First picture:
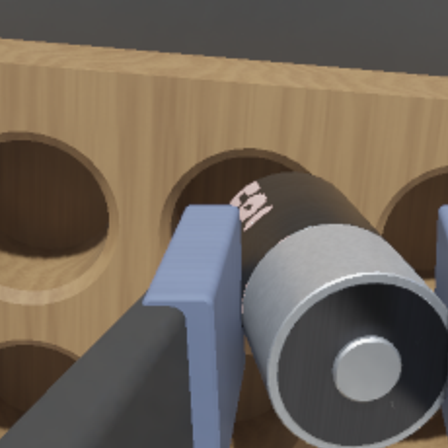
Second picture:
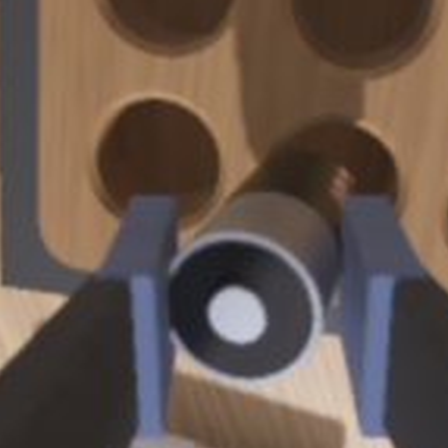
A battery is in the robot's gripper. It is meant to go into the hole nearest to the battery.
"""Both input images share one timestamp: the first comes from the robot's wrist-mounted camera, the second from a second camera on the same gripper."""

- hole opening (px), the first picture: (248, 234)
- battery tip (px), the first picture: (288, 242)
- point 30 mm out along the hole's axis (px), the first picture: (255, 296)
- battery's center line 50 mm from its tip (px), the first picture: (365, 367)
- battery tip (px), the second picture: (300, 209)
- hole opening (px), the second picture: (333, 188)
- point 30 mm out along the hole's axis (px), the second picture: (329, 236)
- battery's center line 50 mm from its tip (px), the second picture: (238, 312)
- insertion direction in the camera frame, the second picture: [0.12, -0.37, 0.92]
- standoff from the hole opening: 10.2 mm
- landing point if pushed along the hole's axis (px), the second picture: (303, 195)
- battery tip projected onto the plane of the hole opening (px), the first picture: (283, 224)

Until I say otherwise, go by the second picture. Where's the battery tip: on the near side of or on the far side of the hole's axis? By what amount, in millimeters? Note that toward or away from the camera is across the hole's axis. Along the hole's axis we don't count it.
far side, 2.4 mm

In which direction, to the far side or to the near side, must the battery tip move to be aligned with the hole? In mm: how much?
near side, 2.4 mm

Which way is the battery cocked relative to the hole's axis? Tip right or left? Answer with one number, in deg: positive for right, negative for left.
+7

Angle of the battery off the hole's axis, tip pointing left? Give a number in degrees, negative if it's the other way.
-7

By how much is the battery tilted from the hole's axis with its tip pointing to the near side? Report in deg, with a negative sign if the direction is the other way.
+1

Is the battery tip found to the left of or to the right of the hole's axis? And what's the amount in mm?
left, 6.5 mm

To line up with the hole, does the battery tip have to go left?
no
